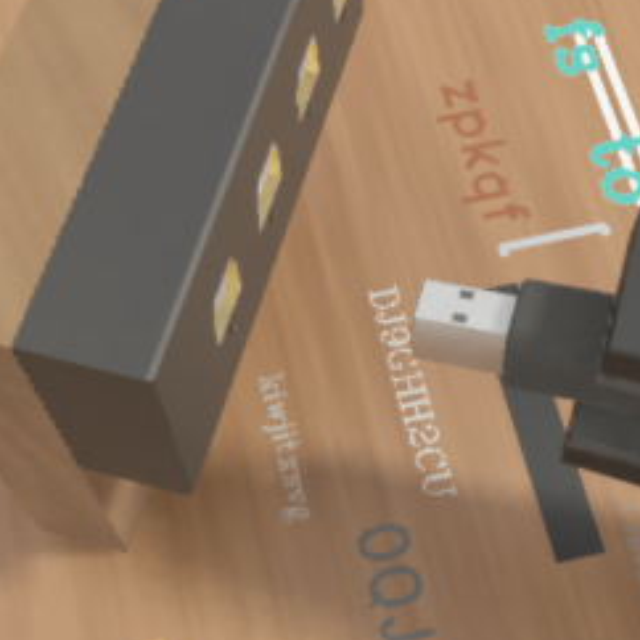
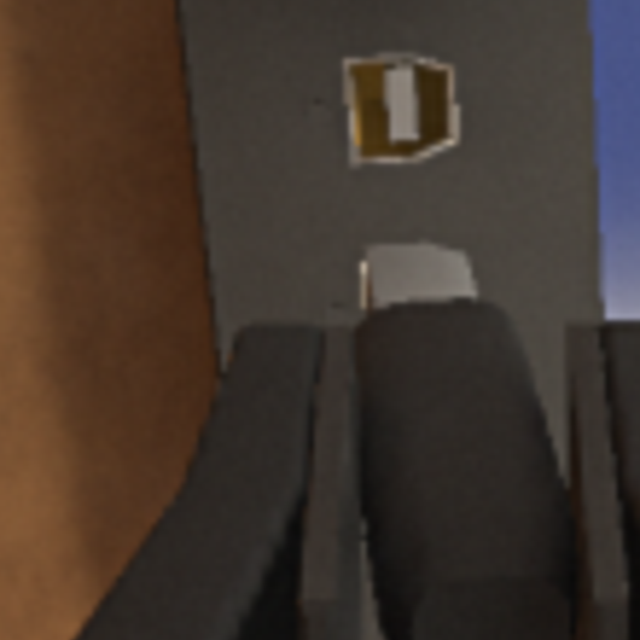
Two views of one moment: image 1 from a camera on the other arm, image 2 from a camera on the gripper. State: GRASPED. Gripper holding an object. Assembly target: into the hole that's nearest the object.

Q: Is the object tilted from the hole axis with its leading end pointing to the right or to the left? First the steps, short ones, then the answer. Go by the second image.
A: Leading end at (416, 291)
30 mm back along its center line: (464, 518)
If it were straight, that would be at (423, 519)
The difference has a component of 41.5 px to the right
At about 16.28 px/mm, that's 41.5 / 16.28 = 2.5 mm
Its tail end leans asin(2.5 / 30) = 5° that way, so its leading end points to the left
=> Left
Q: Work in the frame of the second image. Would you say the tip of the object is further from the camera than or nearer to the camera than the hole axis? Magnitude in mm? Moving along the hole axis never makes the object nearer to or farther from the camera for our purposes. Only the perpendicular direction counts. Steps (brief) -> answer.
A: The second image: leading end at (416, 291), hole at (401, 108)
The first image: leading end at (418, 315), hole at (226, 298)
Let g be the gap along the axis, d the offset away from the second image's camera, and s the offset to the right in the second image
s ≈ 0.7 mm
In the second image it looks 13.2 mm out along the axis: 0.4 g + 0.92 d = 13.2
In the first image it looks 23.9 mm out along the axis: 0.97 g + 0.13 d - 0.22 s = 23.9
Solving: g = 24.3 mm, d = 3.8 mm
=> Further, 3.8 mm
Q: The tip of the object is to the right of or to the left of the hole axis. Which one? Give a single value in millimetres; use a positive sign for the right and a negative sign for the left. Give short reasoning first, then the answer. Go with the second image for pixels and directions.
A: Leading end at (416, 291), hole at (401, 108)
Gap along the axis ≈ 24.4 mm
Pushed straight in, it lands at (411, 150)
Its miss has a component of 8.9 px to the right
Scale that way ≈ 12.34 px/mm
Offset = 8.9 / 12.34 = 0.7 mm
=> +0.7
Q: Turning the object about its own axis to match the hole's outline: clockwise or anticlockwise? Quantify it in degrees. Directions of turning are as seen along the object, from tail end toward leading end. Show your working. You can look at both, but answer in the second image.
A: Across its leading end, its midline runs from (366, 294) to (466, 287)
Matched to the hole, that would run from (366, 296) to (466, 285)
So it's rolled about 3° clockwise
=> Anticlockwise, 3 degrees
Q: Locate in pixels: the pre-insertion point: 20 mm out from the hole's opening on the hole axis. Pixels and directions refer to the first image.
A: (377, 335)
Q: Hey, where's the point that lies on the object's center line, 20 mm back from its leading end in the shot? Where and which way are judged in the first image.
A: (576, 344)
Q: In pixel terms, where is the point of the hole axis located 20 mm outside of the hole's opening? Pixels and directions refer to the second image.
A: (404, 217)
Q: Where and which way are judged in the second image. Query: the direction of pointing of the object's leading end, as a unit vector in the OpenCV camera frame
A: [-0.10, -0.39, 0.92]
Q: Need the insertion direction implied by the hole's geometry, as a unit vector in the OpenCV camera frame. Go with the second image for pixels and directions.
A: [-0.01, -0.39, 0.92]
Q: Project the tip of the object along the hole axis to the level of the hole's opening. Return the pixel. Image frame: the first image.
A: (234, 270)
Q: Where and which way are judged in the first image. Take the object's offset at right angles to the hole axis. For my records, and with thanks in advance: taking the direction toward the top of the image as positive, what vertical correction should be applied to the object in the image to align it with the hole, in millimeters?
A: -3.6 mm
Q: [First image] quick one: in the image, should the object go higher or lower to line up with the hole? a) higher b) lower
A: b
